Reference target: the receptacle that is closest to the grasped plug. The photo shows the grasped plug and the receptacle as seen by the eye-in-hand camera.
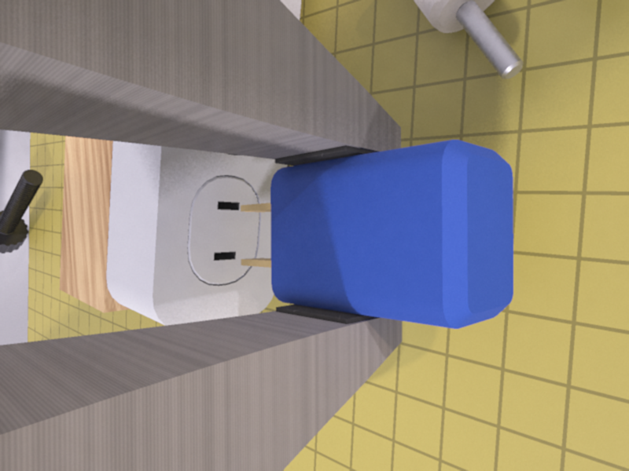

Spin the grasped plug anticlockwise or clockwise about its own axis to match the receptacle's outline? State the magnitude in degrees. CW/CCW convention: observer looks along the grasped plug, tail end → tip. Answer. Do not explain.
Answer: 0.0°
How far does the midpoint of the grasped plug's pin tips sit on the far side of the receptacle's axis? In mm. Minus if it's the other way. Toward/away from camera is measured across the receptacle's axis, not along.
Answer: 0.7
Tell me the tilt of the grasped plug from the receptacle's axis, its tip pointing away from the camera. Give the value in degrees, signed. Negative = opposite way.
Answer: 5.4
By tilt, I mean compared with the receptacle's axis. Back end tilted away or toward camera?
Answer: toward
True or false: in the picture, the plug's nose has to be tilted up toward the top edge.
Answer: True
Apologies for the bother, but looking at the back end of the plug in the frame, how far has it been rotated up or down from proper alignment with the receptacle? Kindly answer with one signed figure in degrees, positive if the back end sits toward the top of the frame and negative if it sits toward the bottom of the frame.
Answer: +6.9°
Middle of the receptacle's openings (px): [226, 231]
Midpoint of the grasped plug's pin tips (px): [250, 235]
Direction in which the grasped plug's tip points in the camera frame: [-0.71, 0.00, 0.71]
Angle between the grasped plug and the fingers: 90.0°
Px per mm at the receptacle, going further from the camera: 3.1
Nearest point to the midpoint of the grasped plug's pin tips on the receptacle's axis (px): [248, 235]
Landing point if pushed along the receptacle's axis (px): [229, 231]
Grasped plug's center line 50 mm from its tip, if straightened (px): [444, 273]
